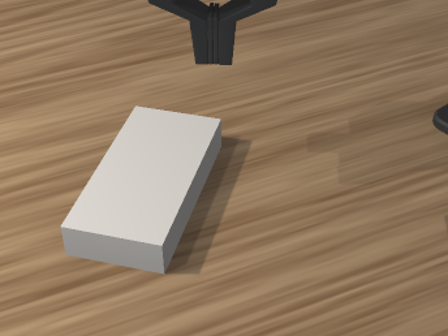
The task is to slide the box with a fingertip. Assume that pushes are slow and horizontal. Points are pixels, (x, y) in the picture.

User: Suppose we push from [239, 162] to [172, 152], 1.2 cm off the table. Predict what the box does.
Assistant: It slides, and turns counterclockwise by about 25° (seen from above).
